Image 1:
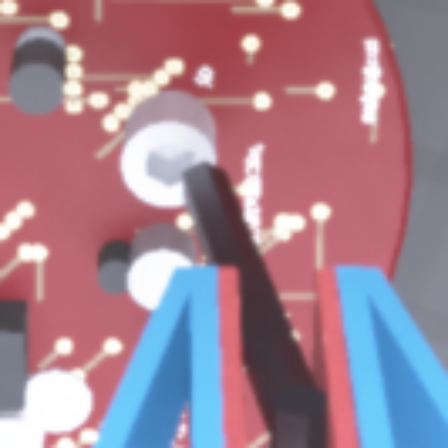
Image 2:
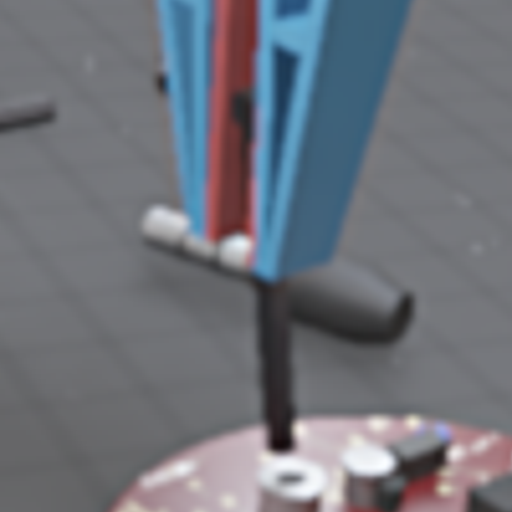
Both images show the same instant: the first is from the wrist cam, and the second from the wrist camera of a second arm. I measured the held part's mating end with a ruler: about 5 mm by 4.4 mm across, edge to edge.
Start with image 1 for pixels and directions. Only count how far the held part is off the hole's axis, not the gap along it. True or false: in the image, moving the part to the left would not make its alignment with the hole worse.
True

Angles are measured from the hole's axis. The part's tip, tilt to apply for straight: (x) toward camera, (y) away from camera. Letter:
x

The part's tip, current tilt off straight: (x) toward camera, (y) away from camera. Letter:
y

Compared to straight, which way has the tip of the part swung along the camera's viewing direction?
Away from the camera

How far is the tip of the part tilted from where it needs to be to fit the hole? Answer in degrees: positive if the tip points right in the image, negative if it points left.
-9°

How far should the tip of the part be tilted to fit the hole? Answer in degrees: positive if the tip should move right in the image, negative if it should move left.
+9°

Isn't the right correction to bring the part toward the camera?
Yes

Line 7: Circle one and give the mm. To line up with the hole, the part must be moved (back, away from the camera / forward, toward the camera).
Forward, toward the camera, 0.6 mm
